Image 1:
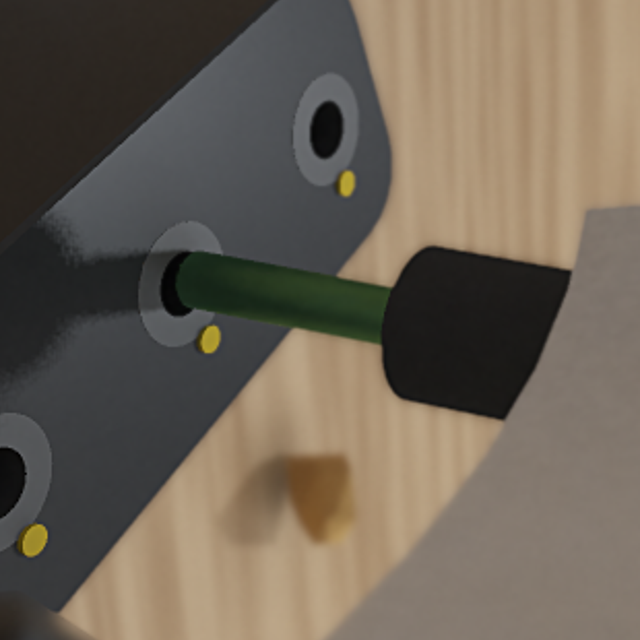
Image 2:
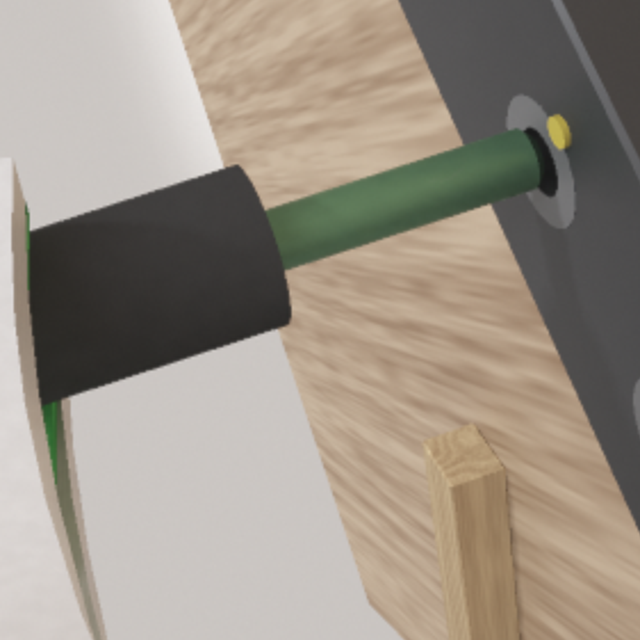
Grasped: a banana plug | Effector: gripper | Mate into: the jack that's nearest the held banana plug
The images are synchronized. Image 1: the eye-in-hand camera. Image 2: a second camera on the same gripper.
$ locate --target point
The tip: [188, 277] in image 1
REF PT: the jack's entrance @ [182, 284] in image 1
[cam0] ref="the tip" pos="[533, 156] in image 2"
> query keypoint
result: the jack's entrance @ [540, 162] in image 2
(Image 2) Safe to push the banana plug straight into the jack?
Yes. It's lined up and straight, so slide it straight in.
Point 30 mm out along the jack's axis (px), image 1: [582, 363]
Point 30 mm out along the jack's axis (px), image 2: [84, 320]
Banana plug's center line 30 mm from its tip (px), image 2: [76, 305]
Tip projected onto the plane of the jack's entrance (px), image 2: [536, 155]
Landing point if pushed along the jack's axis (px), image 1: [186, 277]
